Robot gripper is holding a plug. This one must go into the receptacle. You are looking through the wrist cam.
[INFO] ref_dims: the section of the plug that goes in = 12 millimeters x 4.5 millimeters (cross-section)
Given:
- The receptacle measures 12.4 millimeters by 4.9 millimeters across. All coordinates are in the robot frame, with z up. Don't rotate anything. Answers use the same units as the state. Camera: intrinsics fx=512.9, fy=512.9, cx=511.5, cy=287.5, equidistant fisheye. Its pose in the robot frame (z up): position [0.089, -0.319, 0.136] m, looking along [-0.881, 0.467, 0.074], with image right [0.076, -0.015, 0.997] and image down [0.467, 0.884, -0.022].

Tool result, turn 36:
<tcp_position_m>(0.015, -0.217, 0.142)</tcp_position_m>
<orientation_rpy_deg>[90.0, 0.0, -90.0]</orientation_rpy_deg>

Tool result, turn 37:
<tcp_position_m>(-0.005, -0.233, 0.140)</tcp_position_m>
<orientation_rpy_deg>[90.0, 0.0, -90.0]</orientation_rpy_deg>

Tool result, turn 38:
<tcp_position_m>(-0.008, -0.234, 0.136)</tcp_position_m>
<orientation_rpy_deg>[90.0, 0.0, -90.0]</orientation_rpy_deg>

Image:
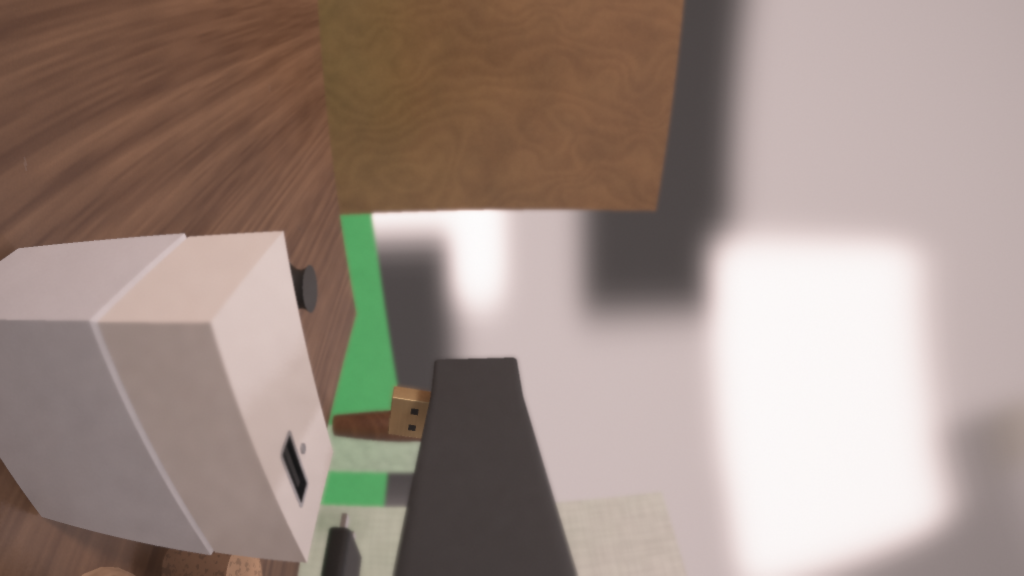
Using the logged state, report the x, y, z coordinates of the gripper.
(-0.008, -0.234, 0.136)
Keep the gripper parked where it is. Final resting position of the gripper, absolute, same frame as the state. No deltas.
(-0.008, -0.234, 0.136)
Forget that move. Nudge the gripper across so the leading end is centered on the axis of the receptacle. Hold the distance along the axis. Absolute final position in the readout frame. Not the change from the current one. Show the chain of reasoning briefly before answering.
Now at (-0.008, -0.234, 0.136)
Move by (0.036, -0.018, 0.000)
x: -0.008 + 0.036 = 0.028
y: -0.234 - 0.018 = -0.252
z: 0.136 + 0.000 = 0.136
Answer: (0.028, -0.252, 0.136)
